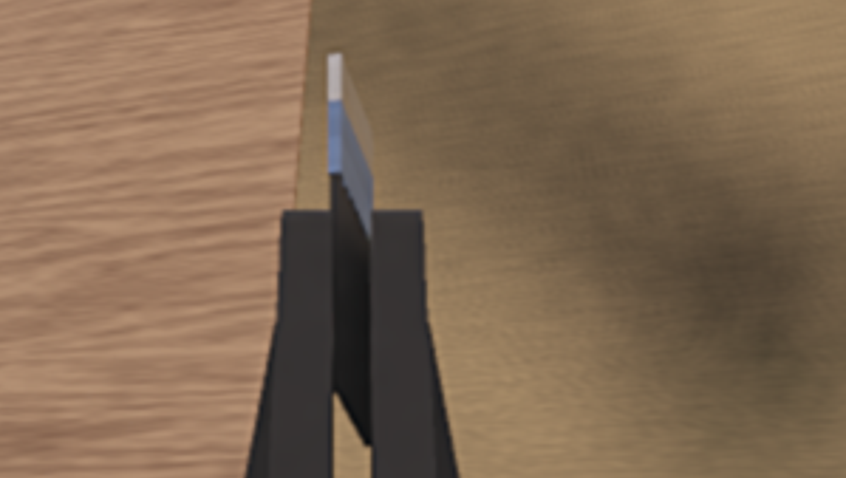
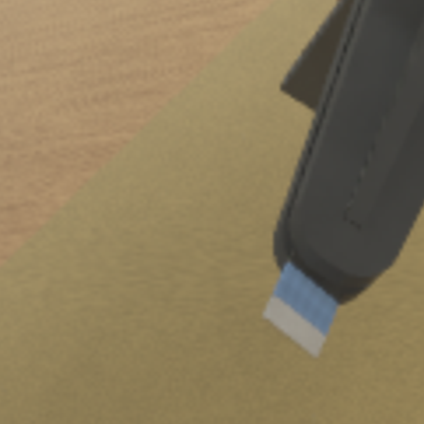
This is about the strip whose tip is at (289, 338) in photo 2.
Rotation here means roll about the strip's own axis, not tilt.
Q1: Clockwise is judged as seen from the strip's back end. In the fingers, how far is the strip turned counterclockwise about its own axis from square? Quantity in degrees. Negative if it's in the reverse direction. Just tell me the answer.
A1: 13.5
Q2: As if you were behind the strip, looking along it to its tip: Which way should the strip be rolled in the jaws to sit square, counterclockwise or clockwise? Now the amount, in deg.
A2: clockwise, 13.5°
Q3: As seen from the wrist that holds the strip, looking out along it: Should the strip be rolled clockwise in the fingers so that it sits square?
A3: yes
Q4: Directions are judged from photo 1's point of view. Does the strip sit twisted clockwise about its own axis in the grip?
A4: no
